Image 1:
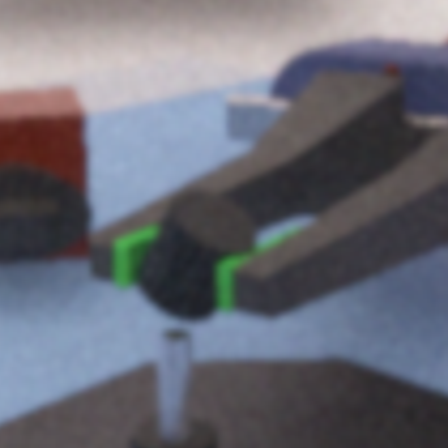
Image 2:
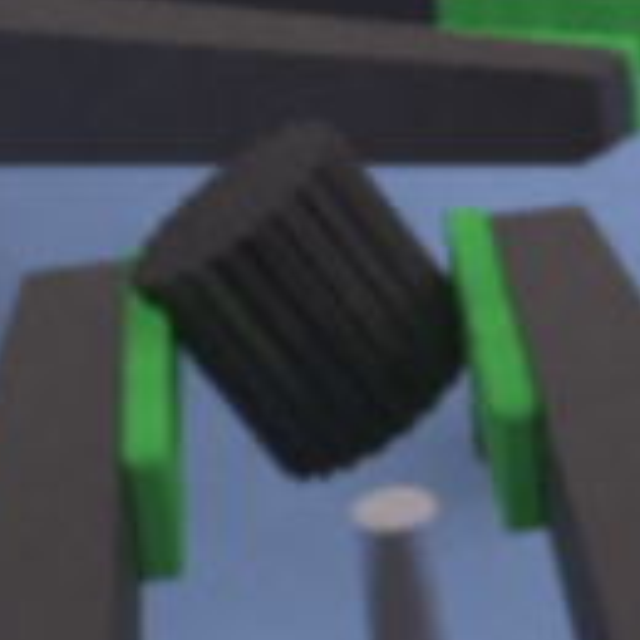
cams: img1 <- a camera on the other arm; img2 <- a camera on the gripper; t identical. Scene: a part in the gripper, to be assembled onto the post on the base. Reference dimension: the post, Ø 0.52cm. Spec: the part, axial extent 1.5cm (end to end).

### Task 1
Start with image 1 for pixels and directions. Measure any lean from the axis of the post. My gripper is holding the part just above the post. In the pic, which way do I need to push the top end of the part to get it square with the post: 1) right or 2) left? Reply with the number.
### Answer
2

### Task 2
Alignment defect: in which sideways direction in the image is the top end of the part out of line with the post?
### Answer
Right

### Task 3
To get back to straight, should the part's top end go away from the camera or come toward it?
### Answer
Away

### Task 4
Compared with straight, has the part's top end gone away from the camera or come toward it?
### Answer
Toward

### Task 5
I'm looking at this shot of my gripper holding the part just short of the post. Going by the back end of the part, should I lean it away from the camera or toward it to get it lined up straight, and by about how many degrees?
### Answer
Away from the camera, 20°
